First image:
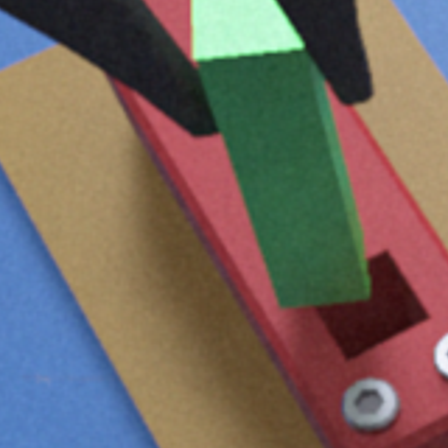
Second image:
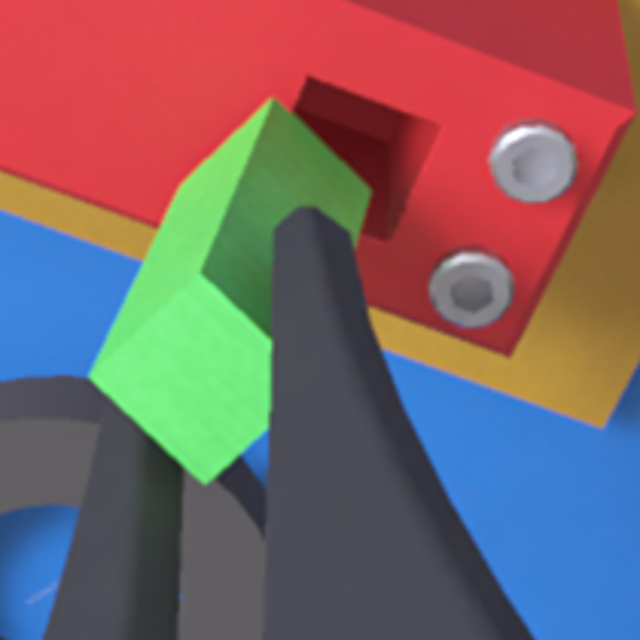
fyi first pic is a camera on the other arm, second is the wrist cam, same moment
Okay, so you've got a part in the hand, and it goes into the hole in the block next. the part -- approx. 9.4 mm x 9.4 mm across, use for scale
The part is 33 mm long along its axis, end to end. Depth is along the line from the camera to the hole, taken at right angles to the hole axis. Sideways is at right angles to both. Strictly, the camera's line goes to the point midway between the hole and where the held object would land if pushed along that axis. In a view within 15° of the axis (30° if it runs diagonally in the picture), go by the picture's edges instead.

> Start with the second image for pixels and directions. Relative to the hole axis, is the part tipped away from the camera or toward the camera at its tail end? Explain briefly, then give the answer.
Tip at [275, 187]
30 mm back along its center line: [209, 360]
If it were straight, that would be at [252, 423]
The difference has a component of 56.2 px toward the camera
At about 14.52 px/mm, that's 56.2 / 14.52 = 3.9 mm
Its tail end leans asin(3.9 / 30) = 7° that way, so its tip points away from the camera
=> toward
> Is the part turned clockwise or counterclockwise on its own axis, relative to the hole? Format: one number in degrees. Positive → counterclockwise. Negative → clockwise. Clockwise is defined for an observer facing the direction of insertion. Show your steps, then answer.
Across its tip, its midline runs from [227, 141] to [323, 233]
Matched to the hole, that would run from [213, 160] to [337, 214]
So it's rolled about 22° clockwise
=> -22
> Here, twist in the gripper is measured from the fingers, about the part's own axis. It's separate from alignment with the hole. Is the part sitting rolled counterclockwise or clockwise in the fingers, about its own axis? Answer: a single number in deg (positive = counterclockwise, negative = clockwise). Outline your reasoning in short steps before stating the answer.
Across its tip, its midline runs from [227, 141] to [323, 233]
Square in the fingers, that would run from [228, 139] to [322, 235]
So it's rolled about 1° counterclockwise
=> +1
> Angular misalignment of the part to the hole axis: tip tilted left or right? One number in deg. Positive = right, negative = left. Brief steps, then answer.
Tip at [275, 187]
30 mm back along its center line: [209, 360]
If it were straight, that would be at [252, 423]
The difference has a component of 46.4 px left
At about 17.05 px/mm, that's 46.4 / 17.05 = 2.7 mm
Its tail end leans asin(2.7 / 30) = 5° that way, so its tip points right
=> +5
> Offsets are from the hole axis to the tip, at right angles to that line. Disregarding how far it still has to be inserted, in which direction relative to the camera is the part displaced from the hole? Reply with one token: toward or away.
away
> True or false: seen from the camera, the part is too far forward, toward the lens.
False
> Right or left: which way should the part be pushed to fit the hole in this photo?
It should be pushed to the right.
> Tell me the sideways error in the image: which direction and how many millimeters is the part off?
Left, 4.9 mm
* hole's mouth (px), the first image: [367, 304]
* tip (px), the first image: [322, 270]
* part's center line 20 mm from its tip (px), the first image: [279, 126]
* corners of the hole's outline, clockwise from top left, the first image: [304, 291], [387, 249], [430, 317], [346, 360]
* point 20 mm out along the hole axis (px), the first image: [324, 191]
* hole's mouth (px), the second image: [348, 161]
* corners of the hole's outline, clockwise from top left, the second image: [308, 76], [442, 127], [387, 244], [255, 195]
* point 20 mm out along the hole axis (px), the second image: [341, 305]
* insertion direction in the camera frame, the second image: [0.02, -0.44, 0.90]
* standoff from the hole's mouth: 2.8 mm
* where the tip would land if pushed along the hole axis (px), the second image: [277, 169]
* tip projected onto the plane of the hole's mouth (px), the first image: [328, 285]
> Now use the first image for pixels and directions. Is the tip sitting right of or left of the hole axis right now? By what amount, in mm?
3.1 mm left
